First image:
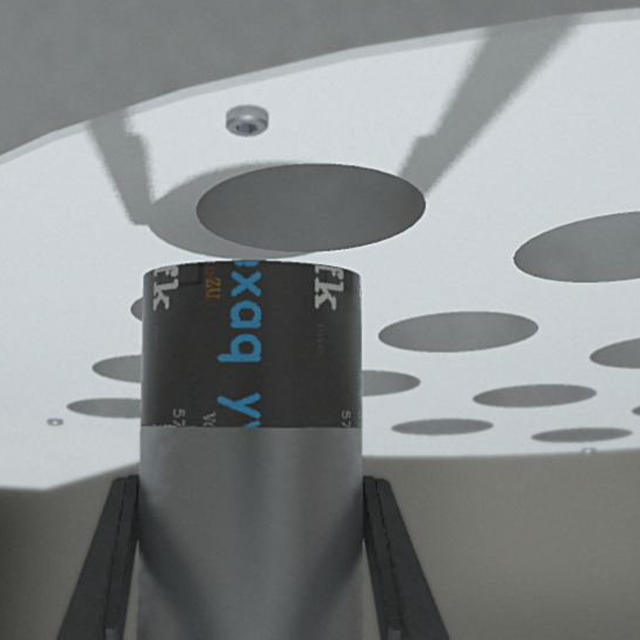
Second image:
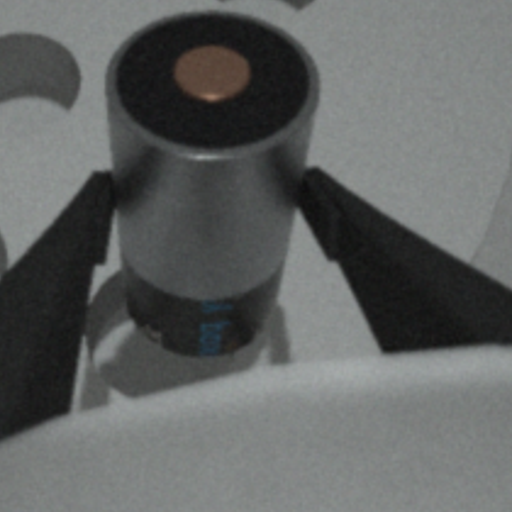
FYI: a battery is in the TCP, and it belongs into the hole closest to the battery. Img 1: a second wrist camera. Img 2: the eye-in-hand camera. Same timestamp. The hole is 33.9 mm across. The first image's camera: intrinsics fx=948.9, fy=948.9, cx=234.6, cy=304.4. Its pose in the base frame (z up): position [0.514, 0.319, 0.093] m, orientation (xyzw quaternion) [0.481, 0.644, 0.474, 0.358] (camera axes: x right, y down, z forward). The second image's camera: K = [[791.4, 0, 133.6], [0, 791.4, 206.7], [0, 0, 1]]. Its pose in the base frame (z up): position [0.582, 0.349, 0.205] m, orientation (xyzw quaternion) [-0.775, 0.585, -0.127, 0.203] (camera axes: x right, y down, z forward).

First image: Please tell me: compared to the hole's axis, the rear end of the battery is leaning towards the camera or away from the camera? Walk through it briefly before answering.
If it were straight, the battery would be seen about 71° from end-on
It's seen about 82° from end-on
Its rear end leans 82 - 71 = 11° away from the camera, so its tip points towards the camera
=> away
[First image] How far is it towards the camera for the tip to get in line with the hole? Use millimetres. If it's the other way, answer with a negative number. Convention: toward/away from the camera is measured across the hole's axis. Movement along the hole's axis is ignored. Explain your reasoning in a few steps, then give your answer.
The first image: tip at (252, 276), hole at (310, 212)
The second image: tip at (200, 288), hole at (161, 327)
Let g be the gap along the axis, d the offset away from the first image's camera, and s the offset to the right in the first image
s ≈ -8.8 mm
In the first image it looks 9.4 mm out along the axis: 0.92 g + 0.38 d + 0.01 s = 9.4
In the second image it looks 8.0 mm out along the axis: 0.32 g + 0.95 d - 0.03 s = 8.0
Solving: g = 8.1 mm, d = 5.4 mm
=> 5.4
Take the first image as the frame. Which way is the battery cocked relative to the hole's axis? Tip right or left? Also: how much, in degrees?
1 degree right
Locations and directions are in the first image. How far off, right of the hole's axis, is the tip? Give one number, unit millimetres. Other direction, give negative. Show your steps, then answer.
Tip at (252, 276), hole at (310, 212)
Gap along the axis ≈ 8.0 mm
Pushed straight in, it lands at (252, 227)
Its miss has a component of 58.0 px left
Scale that way ≈ 6.61 px/mm
Offset = 58.0 / 6.61 = 8.8 mm
=> -8.8
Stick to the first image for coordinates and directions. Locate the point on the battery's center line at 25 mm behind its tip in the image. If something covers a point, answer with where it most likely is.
(251, 442)
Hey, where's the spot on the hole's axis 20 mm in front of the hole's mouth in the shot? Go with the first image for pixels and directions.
(312, 343)
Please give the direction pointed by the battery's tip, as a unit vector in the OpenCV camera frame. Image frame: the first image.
[0.01, -0.99, 0.12]
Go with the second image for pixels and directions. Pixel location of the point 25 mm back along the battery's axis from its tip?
(203, 218)
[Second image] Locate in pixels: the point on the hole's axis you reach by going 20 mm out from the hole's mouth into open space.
(160, 294)
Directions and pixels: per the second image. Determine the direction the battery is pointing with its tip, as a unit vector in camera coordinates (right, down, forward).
[0.04, 0.61, 0.79]
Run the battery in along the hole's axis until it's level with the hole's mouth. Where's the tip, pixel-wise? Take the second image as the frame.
(198, 302)
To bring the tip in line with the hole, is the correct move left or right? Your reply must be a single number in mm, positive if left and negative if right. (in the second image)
8.2
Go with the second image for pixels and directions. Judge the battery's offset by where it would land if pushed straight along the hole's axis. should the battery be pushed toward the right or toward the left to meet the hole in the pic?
toward the left
